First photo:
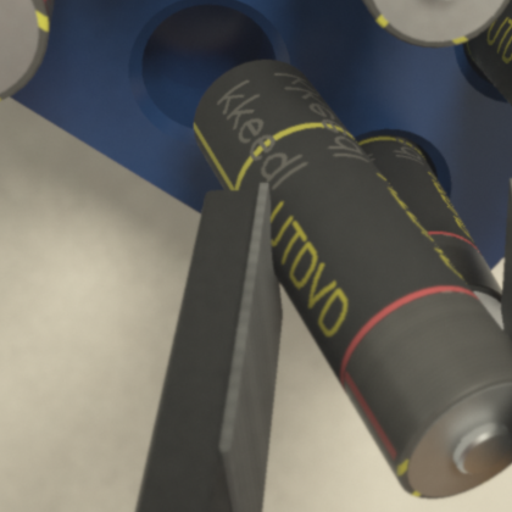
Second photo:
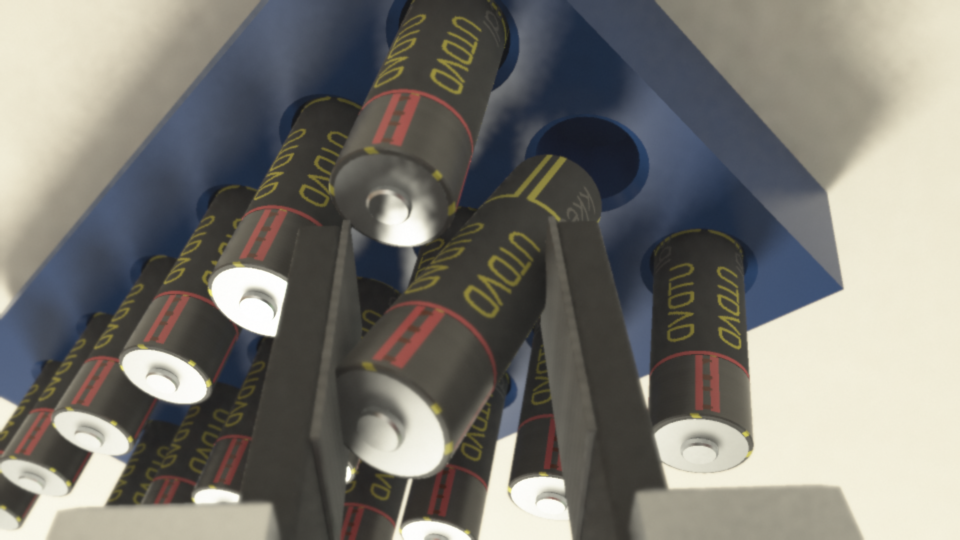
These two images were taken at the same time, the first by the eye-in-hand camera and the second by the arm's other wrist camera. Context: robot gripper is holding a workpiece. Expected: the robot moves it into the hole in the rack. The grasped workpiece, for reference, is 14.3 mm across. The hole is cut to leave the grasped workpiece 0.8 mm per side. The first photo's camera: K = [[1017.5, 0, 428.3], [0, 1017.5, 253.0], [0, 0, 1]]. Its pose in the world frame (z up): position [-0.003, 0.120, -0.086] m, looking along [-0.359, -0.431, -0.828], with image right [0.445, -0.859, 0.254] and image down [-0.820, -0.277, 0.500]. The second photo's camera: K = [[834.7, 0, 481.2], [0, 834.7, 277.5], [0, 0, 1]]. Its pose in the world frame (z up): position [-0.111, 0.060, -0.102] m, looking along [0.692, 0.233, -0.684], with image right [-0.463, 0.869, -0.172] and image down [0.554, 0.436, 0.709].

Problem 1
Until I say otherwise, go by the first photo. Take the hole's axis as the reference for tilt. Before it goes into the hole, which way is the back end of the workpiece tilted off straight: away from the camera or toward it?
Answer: The back end is tilted 14° away from the camera.
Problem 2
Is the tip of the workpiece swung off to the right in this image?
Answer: No.
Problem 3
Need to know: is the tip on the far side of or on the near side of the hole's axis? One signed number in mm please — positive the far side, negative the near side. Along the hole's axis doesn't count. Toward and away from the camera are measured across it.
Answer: +1.8
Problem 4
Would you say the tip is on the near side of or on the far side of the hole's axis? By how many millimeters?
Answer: Far side, 1.8 mm
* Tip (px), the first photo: (254, 114)
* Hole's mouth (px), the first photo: (211, 74)
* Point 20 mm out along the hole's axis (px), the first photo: (226, 143)
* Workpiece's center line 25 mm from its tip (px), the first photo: (348, 252)
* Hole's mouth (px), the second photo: (586, 166)
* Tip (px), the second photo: (553, 200)
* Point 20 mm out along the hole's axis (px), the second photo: (573, 257)
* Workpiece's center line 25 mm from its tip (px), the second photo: (485, 291)
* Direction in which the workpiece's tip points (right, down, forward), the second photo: [0.39, -0.51, 0.77]
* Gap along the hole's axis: 10.3 mm
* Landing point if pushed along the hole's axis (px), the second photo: (561, 156)
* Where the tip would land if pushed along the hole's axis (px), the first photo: (245, 81)
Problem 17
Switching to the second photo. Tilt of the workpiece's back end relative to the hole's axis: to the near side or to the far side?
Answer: Near side
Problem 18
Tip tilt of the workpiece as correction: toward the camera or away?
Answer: As correction, the tip should be tilted 11° toward the camera.
